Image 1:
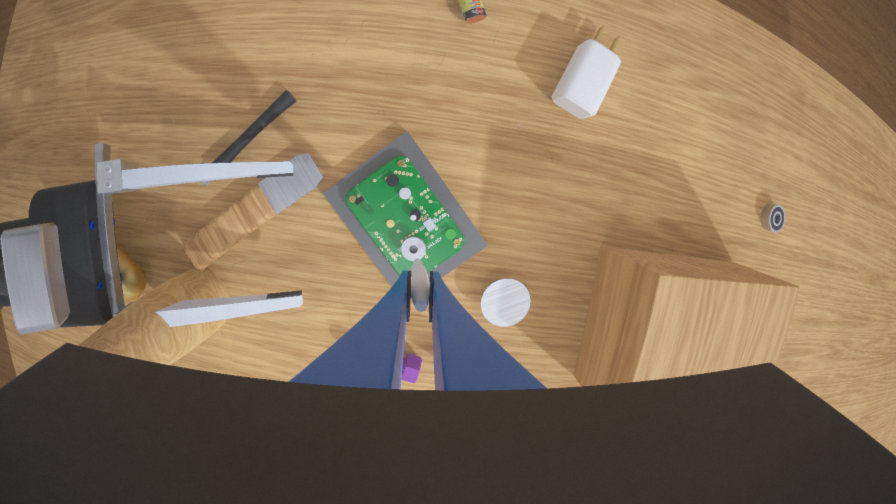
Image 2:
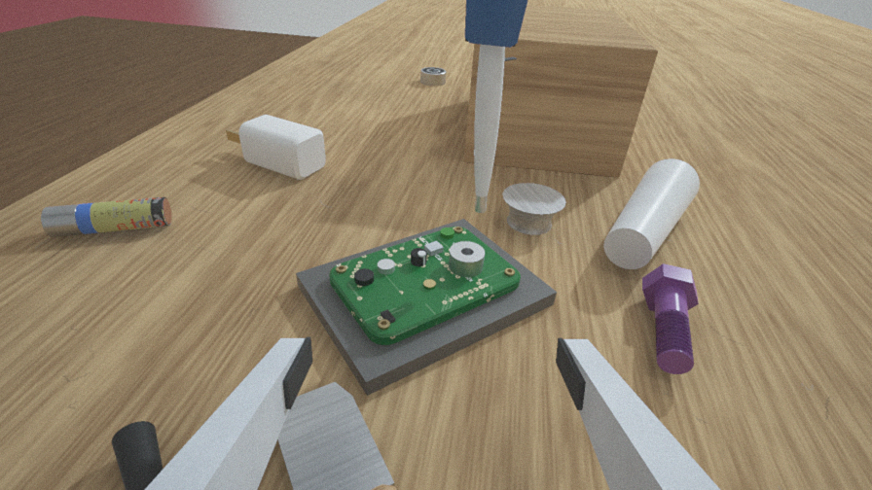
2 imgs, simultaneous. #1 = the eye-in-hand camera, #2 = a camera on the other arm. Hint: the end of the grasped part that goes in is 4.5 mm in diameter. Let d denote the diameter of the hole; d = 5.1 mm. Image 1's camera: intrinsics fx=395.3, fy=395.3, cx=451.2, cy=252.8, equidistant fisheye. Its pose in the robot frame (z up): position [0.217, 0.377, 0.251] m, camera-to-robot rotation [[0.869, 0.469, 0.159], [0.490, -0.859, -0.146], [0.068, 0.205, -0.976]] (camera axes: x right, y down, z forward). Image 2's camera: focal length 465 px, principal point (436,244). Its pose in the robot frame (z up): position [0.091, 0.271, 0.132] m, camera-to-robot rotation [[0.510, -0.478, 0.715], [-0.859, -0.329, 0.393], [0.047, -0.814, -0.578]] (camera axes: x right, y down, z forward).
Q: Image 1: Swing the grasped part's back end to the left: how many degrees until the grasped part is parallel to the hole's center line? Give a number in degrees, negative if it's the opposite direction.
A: +2

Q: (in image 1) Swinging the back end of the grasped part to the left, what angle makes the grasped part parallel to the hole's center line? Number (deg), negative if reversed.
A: +2

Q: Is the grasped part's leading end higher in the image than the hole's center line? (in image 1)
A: No

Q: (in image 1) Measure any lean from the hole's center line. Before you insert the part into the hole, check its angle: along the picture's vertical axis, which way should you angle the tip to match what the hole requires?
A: Up

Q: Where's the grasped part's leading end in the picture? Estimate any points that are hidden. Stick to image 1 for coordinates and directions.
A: (417,262)

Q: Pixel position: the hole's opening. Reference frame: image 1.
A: (413,249)

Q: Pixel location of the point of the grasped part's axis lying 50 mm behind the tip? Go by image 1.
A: (419,284)

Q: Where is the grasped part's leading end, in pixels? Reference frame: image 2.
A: (480,210)

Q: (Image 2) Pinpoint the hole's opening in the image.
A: (467,251)

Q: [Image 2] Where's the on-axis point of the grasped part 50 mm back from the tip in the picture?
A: (490,79)

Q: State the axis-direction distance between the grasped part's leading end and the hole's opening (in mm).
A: 18 mm

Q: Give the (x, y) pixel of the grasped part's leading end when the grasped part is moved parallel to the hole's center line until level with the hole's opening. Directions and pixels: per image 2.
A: (475,248)

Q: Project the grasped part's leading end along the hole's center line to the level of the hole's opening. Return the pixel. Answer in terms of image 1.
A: (417,255)

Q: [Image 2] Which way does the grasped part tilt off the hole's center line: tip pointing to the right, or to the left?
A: Right

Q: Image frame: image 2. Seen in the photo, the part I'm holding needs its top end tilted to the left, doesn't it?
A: No
